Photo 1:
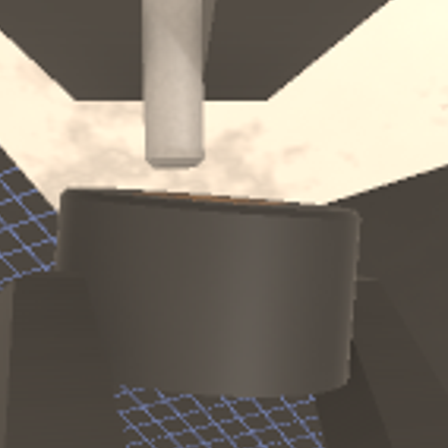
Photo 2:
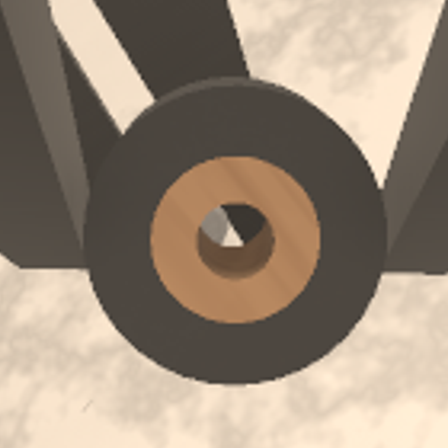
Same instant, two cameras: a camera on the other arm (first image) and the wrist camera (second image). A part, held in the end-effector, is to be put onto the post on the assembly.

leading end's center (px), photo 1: (210, 198)
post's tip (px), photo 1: (174, 167)
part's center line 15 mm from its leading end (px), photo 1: (200, 329)
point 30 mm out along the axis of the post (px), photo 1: (179, 433)
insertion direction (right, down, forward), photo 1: [-0.02, -1.00, 0.05]
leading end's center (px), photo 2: (232, 212)
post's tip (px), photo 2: (203, 225)
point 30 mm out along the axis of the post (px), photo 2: (213, 246)
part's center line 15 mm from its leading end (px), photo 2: (234, 234)
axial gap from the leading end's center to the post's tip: 3.6 mm
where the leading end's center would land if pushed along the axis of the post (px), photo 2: (230, 211)
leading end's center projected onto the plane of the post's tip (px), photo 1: (210, 166)
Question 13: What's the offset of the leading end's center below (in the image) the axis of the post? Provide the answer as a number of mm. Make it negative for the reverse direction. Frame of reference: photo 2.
-1.9
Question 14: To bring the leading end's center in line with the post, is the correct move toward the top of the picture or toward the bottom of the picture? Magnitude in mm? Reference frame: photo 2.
down, 1.9 mm
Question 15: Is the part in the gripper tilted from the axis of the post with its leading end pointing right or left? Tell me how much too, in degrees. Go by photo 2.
right, 2.4°
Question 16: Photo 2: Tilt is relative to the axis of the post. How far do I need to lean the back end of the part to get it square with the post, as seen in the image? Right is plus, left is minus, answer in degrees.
2.4°
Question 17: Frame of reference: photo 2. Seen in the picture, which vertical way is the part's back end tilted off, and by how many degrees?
Down, 6.2°
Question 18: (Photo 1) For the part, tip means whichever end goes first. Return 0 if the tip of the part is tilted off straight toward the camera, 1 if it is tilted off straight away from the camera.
0
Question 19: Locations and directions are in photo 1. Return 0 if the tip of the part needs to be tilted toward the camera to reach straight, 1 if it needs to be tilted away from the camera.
1
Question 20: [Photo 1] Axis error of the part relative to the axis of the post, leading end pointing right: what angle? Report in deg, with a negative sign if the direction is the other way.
5.5
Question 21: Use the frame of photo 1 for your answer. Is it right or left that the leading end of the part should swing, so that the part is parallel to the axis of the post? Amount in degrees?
left, 5.5°
